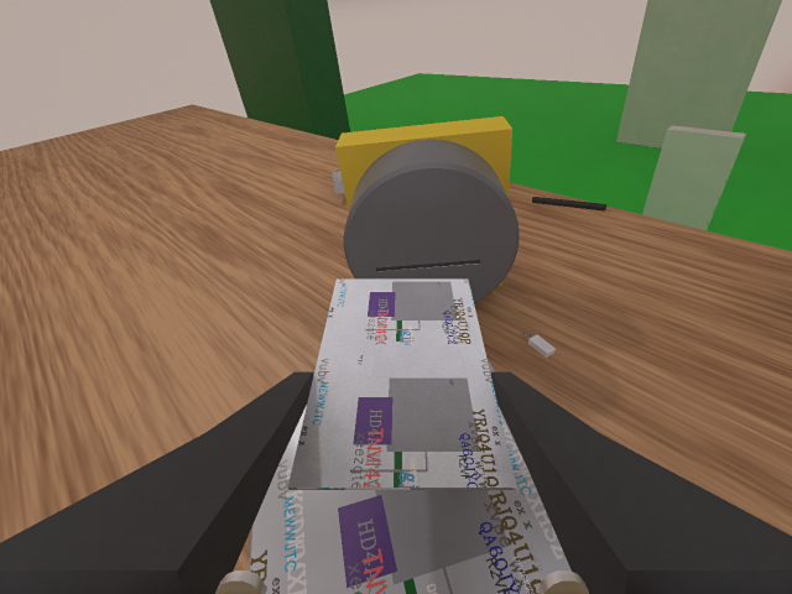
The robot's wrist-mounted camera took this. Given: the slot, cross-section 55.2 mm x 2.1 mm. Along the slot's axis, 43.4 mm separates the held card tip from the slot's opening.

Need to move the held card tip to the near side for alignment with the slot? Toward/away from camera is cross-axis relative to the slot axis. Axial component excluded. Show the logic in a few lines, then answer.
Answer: Leading end at (402, 279), slot at (427, 265)
Gap along the axis ≈ 43.4 mm
Pushed straight in, it lands at (403, 228)
Its miss has a component of 37.8 px to the near side
Scale that way ≈ 1.67 px/mm
Offset = 37.8 / 1.67 = 22.6 mm
So: No
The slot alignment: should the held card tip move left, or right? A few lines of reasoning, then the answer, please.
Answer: Leading end at (402, 279), slot at (427, 265)
Gap along the axis ≈ 43.4 mm
Pushed straight in, it lands at (403, 228)
Its miss has a component of 23.4 px left
Scale that way ≈ 1.94 px/mm
Offset = 23.4 / 1.94 = 12.1 mm
So: Right
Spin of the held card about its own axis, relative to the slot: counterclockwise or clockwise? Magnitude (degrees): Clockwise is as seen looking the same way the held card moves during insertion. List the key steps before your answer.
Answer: Across its leading end, its midline runs from (339, 279) to (464, 279)
Matched to the slot, that would run from (340, 284) to (465, 274)
So it's rolled about 6° clockwise
So: 6° clockwise
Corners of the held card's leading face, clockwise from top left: (339, 278), (464, 278), (464, 280), (340, 280)
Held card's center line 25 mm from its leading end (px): (402, 319)
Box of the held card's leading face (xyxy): [339, 278, 464, 280]
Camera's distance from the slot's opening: 21.0 cm
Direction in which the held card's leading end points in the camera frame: [0.00, -0.60, 0.80]
